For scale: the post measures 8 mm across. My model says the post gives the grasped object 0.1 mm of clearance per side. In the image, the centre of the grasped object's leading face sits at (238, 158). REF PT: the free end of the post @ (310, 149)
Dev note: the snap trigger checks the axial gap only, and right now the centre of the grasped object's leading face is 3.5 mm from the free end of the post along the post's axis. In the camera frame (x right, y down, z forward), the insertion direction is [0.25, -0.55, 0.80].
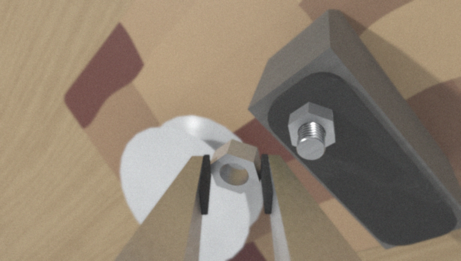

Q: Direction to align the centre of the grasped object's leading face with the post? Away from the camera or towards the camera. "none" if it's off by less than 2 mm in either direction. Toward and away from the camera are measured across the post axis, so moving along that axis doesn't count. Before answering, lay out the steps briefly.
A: Leading end at (238, 158), post at (310, 149)
Gap along the axis ≈ 3.5 mm
Pushed straight on, it lands at (241, 151)
Its miss has a component of 16.9 px away from the camera
Scale that way ≈ 2.71 px/mm
Offset = 16.9 / 2.71 = 6.2 mm
Answer: towards
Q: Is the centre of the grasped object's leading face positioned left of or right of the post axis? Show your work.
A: Leading end at (238, 158), post at (310, 149)
Gap along the axis ≈ 3.5 mm
Pushed straight on, it lands at (241, 151)
Its miss has a component of 66.9 px left
Scale that way ≈ 3.49 px/mm
Offset = 66.9 / 3.49 = 19.2 mm
Answer: left
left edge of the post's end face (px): (296, 146)
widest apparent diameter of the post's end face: 28 px
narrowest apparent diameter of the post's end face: 22 px
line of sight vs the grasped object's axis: 41°
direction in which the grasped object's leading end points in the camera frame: [0.21, -0.55, 0.81]
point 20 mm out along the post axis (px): (307, 203)
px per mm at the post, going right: 3.7
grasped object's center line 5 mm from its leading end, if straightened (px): (234, 170)
